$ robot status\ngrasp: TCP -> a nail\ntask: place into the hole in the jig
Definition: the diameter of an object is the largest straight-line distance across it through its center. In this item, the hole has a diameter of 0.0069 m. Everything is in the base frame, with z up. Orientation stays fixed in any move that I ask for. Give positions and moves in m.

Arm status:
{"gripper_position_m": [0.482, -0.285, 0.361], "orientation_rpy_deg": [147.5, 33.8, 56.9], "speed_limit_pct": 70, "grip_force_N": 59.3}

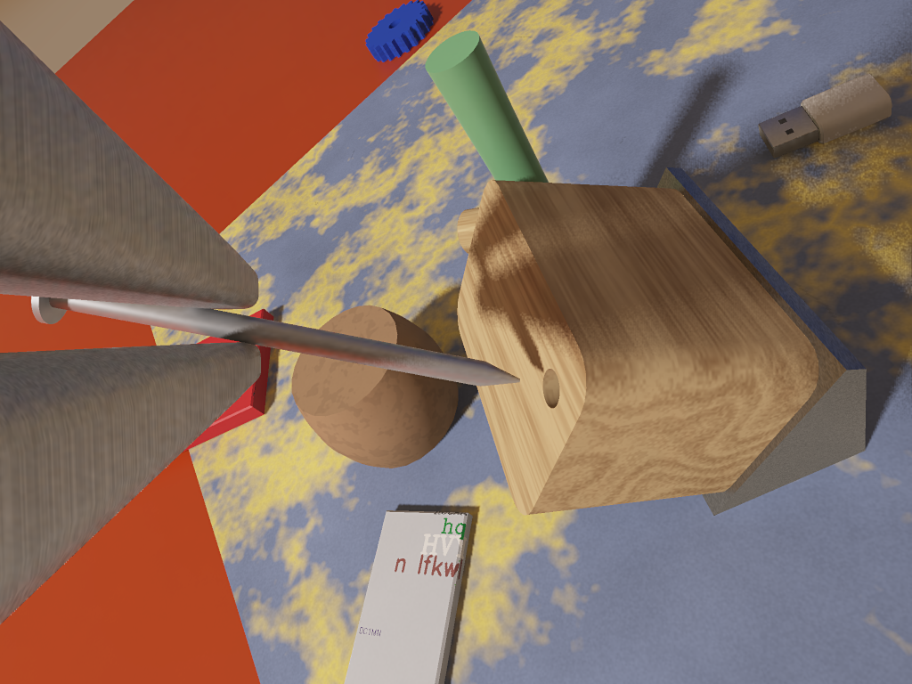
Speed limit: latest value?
70%

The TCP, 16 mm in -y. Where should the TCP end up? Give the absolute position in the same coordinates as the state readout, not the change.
[0.482, -0.301, 0.361]
